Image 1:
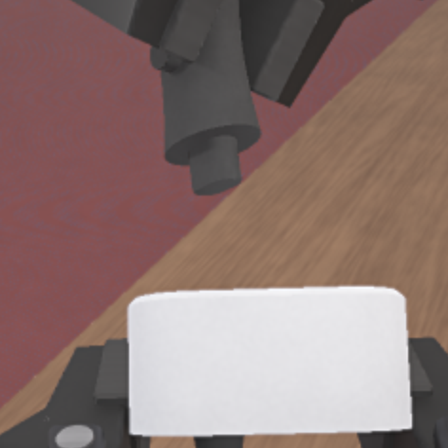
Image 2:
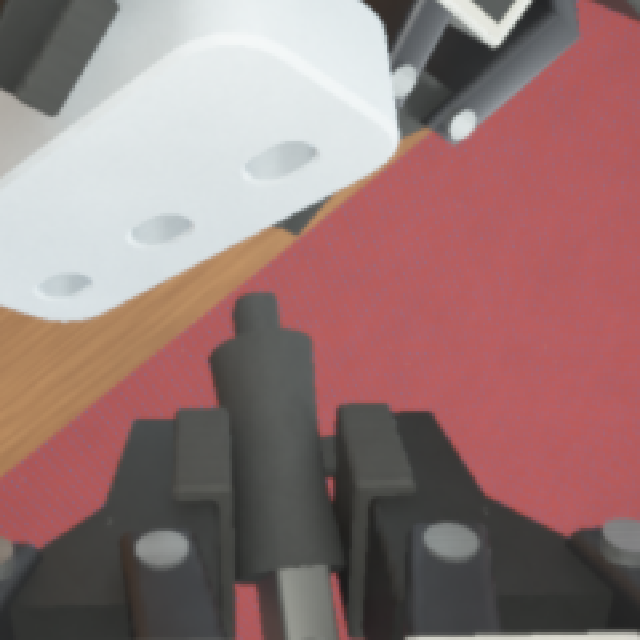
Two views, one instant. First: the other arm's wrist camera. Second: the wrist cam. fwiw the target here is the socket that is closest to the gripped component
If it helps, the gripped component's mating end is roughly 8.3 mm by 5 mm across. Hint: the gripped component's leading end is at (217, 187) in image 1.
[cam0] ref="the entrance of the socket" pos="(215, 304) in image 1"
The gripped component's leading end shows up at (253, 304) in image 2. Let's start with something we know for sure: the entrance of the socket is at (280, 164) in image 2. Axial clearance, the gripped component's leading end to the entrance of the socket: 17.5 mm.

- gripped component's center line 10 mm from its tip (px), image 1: (208, 121)
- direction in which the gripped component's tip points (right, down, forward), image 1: [0.12, 0.99, -0.11]
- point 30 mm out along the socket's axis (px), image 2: (299, 392)
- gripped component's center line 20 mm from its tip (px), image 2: (275, 469)
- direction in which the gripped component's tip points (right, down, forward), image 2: [-0.10, -0.94, 0.33]
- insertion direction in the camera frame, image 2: [-0.03, -0.92, 0.39]
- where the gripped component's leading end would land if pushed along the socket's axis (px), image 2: (245, 179)
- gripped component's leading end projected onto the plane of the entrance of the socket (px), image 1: (220, 308)

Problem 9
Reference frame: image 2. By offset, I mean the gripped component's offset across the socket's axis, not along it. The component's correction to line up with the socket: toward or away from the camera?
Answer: Toward

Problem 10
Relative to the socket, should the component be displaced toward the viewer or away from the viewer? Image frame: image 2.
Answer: Toward the viewer

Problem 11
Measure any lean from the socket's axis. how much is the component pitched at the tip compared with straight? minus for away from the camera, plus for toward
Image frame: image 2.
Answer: +4.5°

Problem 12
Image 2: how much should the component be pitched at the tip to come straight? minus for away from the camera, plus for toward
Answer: -4.5°

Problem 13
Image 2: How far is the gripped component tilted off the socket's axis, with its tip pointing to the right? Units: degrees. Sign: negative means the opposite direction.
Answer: -3.4

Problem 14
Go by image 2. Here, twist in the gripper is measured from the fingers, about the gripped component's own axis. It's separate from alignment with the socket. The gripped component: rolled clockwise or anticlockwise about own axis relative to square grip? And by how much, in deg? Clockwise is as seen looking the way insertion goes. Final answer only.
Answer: 6.1 degrees clockwise

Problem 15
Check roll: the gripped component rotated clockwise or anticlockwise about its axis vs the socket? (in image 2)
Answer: anticlockwise

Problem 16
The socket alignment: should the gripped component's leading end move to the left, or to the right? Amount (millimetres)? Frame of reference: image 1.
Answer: 0.7 mm left
